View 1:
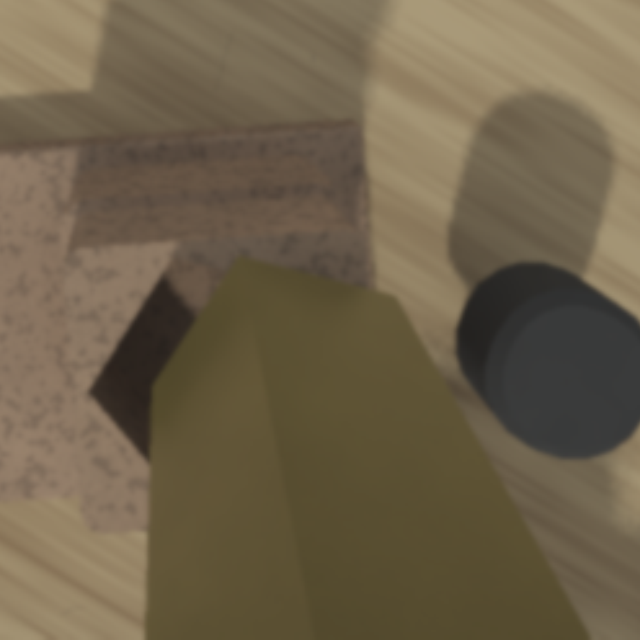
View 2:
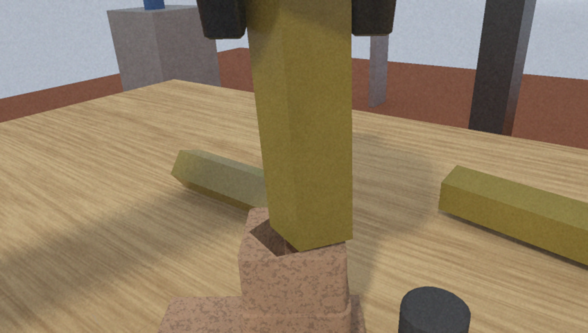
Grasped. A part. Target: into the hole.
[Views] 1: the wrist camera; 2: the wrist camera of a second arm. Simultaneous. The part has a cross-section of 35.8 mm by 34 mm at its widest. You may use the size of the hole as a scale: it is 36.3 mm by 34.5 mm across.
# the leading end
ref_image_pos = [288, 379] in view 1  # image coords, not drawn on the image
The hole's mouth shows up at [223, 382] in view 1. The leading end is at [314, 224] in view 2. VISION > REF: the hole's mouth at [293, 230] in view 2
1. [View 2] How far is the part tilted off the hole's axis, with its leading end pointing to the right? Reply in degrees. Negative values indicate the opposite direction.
+2

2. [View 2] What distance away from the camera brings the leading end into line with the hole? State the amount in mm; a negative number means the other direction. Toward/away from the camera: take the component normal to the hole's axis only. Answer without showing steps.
-0.4

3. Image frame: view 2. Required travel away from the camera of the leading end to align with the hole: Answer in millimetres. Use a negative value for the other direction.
-0.4

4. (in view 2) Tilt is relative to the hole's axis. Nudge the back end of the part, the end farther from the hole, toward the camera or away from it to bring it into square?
Away from it

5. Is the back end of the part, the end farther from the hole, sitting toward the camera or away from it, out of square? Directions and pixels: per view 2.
Toward the camera
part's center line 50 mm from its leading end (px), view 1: [337, 577]
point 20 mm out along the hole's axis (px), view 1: [234, 435]
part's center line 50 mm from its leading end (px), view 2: [307, 112]
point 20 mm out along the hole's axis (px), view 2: [291, 188]
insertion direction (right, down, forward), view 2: [0.03, 0.90, 0.43]
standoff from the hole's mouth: 2.6 mm
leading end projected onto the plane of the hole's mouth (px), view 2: [314, 229]
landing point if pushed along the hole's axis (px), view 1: [286, 373]
